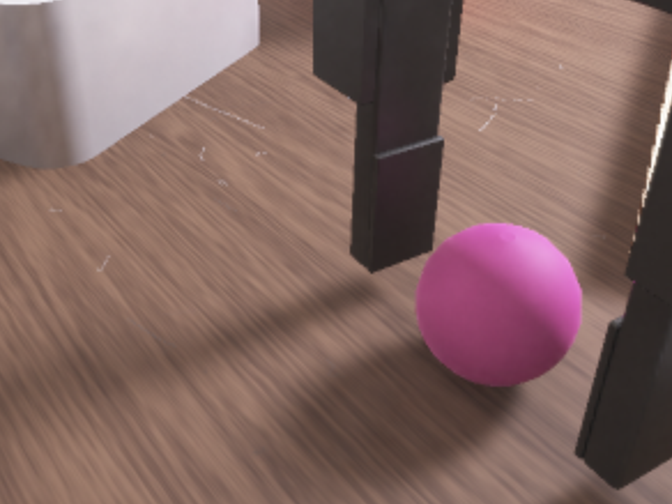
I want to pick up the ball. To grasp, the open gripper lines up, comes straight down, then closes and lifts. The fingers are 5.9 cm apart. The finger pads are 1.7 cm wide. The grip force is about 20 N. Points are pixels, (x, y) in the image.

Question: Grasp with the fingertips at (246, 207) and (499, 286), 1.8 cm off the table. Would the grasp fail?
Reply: Yes
